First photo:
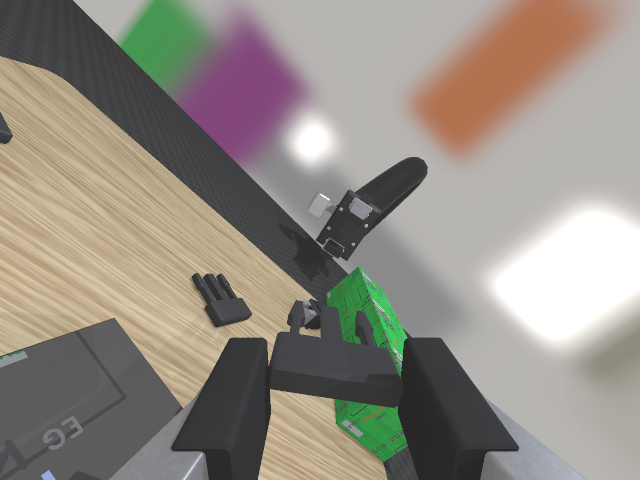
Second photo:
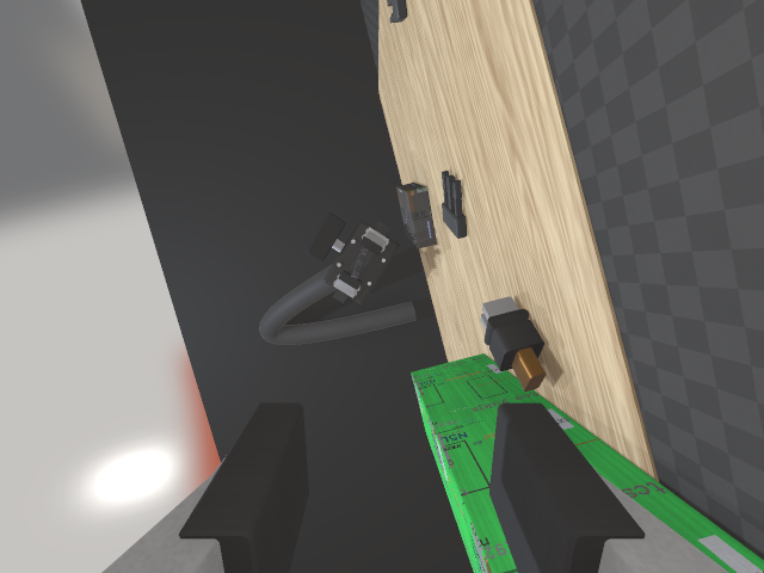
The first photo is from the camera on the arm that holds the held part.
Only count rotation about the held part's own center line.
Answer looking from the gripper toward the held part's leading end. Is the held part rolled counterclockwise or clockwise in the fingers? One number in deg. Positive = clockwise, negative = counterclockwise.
11
